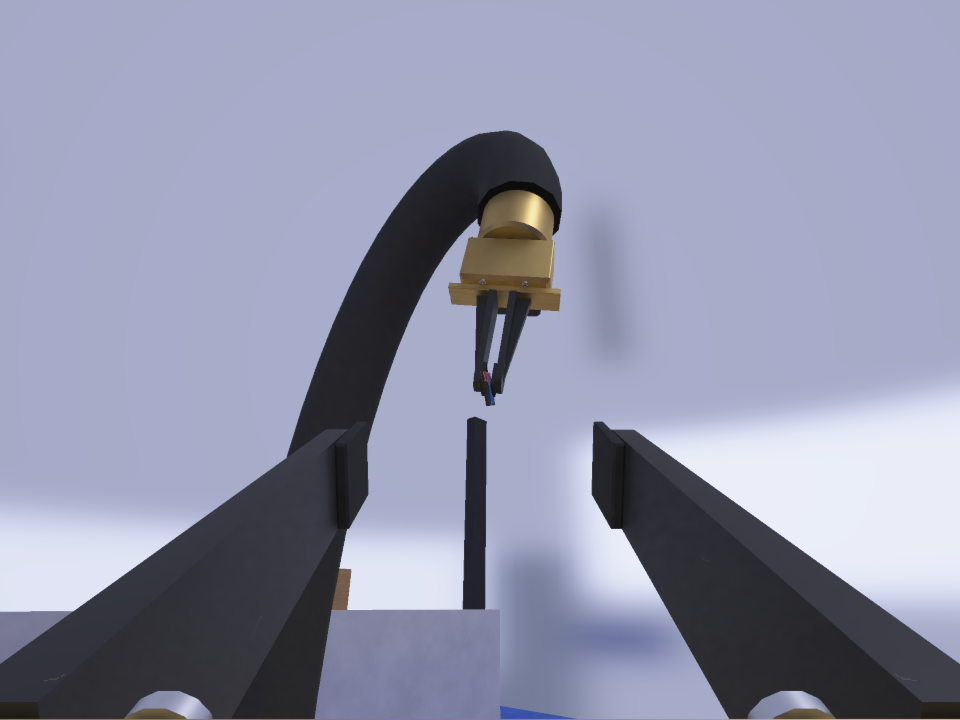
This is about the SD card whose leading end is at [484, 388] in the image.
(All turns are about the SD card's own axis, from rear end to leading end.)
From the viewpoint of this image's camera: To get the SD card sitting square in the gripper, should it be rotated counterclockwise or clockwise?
Clockwise
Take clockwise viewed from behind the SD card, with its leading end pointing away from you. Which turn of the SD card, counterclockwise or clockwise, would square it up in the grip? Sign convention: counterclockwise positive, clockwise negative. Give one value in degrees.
14
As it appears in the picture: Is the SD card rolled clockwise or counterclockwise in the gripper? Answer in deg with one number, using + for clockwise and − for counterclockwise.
-14
